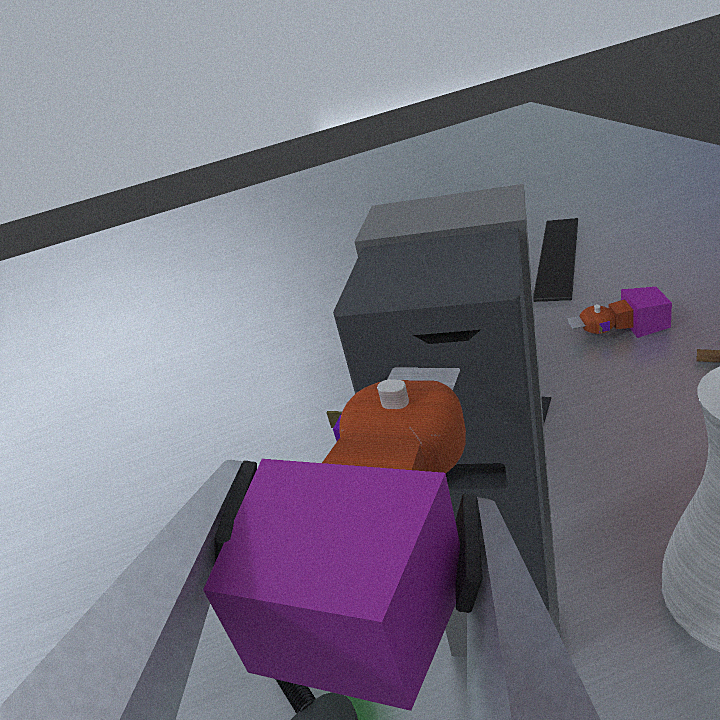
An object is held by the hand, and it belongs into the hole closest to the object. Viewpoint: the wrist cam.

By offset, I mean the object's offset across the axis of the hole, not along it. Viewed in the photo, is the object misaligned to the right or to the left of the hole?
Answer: Left

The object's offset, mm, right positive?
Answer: -2.5 mm

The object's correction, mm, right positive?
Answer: 2.5 mm

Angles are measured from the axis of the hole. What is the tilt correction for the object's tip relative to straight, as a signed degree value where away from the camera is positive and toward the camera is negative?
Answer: +2.8°

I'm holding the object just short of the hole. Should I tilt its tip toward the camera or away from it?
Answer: Away from the camera.

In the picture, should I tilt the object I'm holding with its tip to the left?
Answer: Yes

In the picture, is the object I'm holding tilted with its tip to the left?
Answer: No

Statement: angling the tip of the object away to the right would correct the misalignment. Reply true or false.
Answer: false
